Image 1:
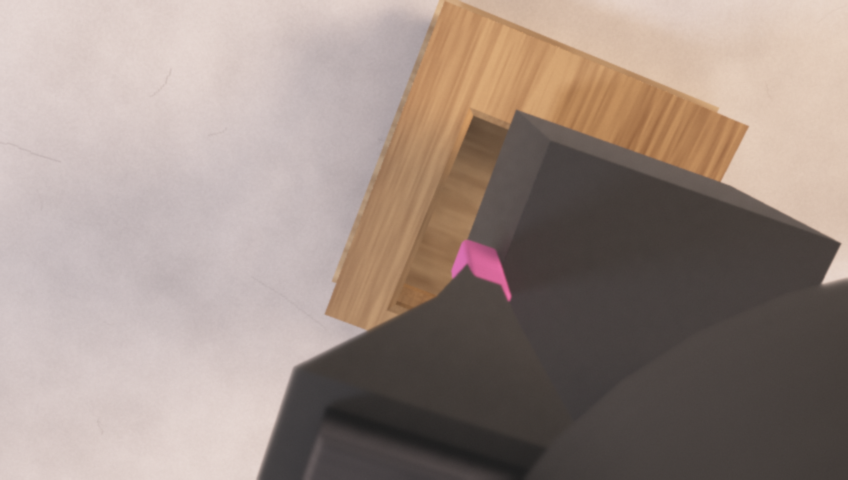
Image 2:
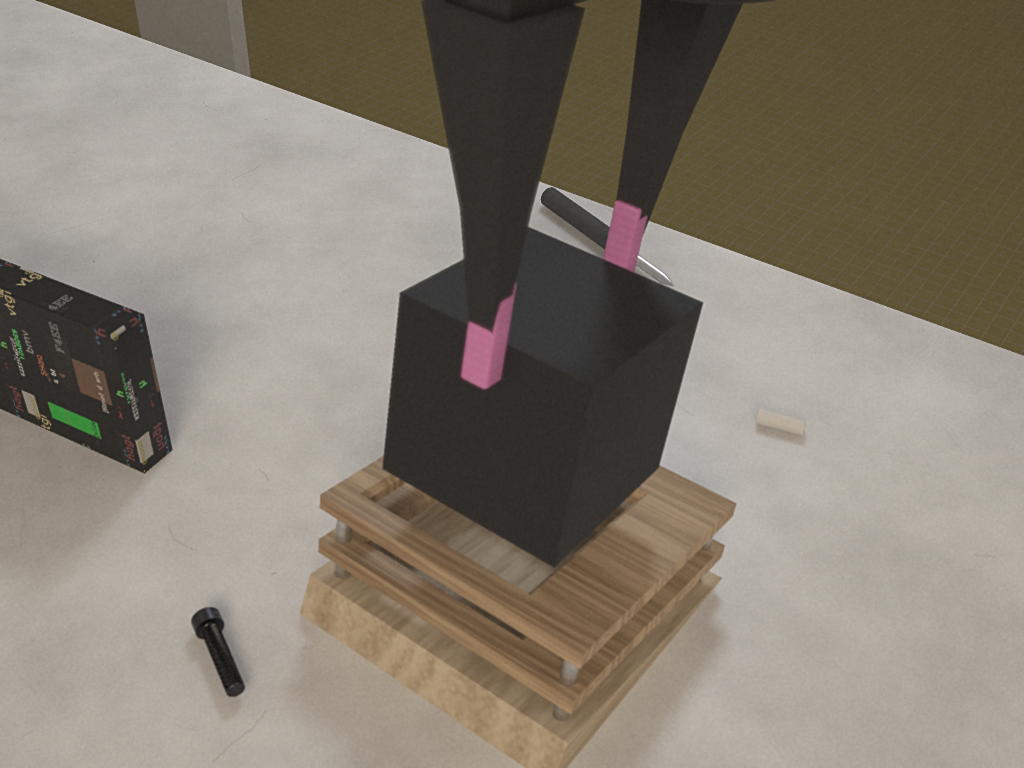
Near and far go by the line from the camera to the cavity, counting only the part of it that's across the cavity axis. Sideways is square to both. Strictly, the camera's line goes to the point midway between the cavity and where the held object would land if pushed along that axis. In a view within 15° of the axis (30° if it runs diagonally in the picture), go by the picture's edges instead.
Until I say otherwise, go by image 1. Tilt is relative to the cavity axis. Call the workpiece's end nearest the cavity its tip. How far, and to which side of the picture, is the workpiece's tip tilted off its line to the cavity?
2° to the left
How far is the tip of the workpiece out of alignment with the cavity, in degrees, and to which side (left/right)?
2 degrees, left
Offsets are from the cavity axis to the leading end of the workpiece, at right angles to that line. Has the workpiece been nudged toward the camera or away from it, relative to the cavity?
Toward it
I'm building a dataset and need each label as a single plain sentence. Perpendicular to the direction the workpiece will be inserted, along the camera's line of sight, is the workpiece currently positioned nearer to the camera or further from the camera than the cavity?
It is positioned nearer to the camera.
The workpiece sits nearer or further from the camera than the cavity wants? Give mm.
Nearer, 0.8 mm.
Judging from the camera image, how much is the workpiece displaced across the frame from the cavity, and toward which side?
12.8 mm toward the right
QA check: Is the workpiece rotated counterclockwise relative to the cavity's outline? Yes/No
Yes
